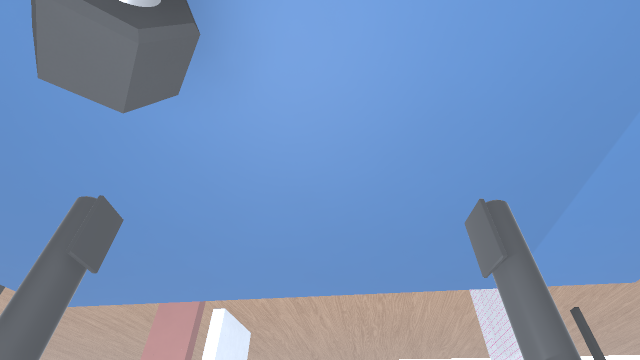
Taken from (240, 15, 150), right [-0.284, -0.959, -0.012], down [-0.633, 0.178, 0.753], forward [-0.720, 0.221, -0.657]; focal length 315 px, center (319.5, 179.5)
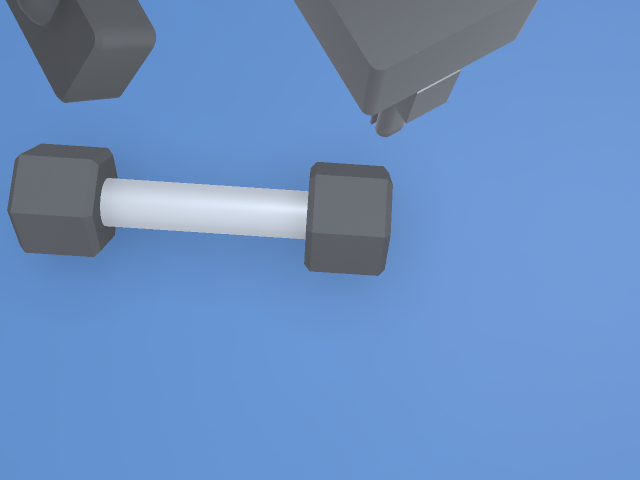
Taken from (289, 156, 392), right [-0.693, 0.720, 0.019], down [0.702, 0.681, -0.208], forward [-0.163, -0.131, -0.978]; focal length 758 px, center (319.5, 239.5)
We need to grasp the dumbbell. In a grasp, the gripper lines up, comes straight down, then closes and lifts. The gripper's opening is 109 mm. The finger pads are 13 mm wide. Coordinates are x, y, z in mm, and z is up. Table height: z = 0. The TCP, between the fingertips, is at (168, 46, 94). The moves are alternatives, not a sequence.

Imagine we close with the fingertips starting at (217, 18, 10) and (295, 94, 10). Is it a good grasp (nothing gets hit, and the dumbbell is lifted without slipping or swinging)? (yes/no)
yes

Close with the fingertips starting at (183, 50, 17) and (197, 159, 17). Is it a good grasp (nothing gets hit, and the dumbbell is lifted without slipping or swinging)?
No.

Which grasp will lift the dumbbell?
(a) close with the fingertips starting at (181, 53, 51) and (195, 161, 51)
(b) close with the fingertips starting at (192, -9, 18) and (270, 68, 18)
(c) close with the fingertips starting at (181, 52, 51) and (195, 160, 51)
(b)

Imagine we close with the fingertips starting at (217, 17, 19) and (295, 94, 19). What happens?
It's held firmly, and lifts cleanly.

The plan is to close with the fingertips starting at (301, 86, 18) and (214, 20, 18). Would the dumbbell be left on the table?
No.
